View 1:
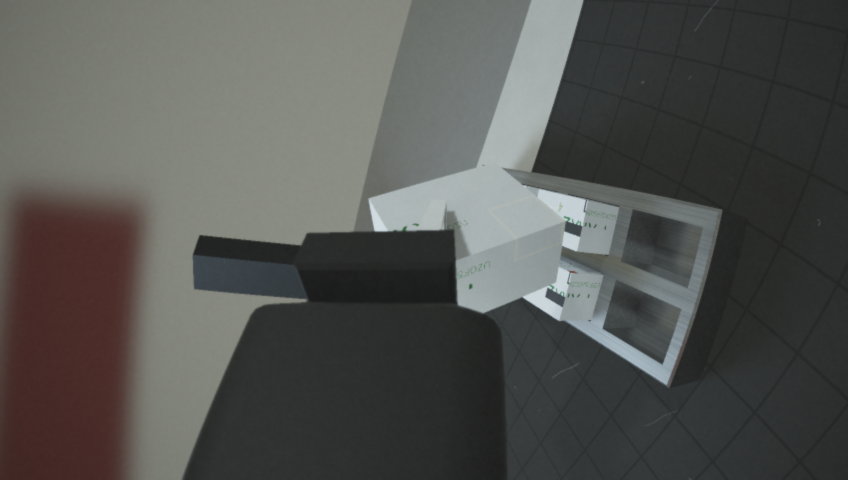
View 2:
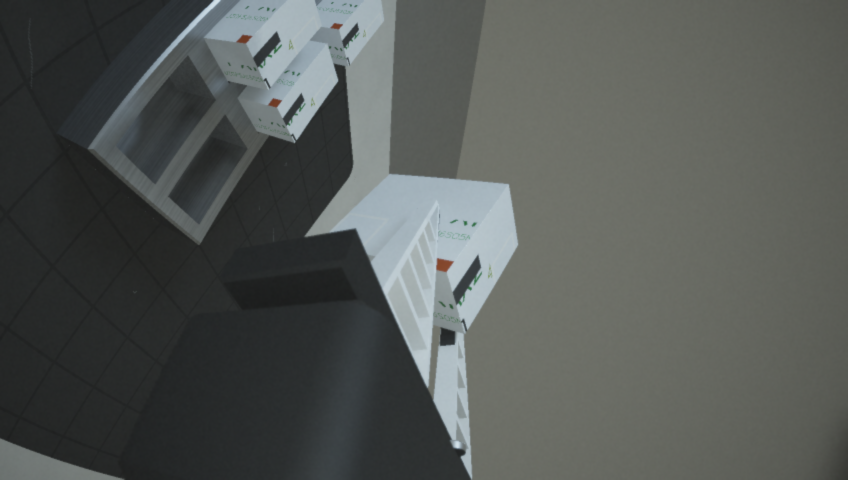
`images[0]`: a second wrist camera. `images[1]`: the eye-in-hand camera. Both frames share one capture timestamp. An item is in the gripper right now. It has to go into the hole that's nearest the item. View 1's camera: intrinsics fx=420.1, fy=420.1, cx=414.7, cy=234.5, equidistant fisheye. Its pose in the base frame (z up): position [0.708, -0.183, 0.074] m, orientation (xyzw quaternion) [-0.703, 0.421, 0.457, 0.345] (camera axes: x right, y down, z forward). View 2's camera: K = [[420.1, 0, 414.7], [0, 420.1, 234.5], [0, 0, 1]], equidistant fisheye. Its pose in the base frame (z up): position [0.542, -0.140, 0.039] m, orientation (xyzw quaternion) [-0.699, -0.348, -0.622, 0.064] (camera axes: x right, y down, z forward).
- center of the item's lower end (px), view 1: (525, 219)
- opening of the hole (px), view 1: (659, 245)
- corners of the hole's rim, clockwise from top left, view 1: (632, 209), (703, 227), (687, 288), (620, 261)
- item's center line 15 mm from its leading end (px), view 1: (488, 232)
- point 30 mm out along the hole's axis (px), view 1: (618, 239)
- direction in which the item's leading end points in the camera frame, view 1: [0.93, -0.30, 0.24]
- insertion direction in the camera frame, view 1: [0.93, 0.10, 0.34]
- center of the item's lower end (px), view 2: (367, 233)
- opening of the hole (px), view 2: (210, 170)
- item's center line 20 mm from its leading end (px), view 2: (411, 241)
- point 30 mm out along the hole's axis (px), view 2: (259, 189)
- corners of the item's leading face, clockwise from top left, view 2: (317, 242), (389, 174), (407, 226), (345, 296)
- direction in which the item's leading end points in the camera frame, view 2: [-0.81, -0.14, 0.56]
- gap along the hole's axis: 8.1 cm
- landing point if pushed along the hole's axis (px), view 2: (213, 172)
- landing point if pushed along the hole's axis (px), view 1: (660, 240)
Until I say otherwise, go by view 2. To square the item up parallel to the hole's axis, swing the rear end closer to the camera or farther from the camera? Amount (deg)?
22° farther
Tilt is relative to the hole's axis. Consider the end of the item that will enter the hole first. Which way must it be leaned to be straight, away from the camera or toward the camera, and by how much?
Toward the camera, 22°
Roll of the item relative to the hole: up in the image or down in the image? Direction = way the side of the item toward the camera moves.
up
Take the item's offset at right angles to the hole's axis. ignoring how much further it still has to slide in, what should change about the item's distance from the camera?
make it closer
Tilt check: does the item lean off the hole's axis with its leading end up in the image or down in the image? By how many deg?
8° down
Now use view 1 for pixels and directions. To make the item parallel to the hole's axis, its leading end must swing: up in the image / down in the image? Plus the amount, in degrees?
23° down
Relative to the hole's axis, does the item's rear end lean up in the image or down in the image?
down
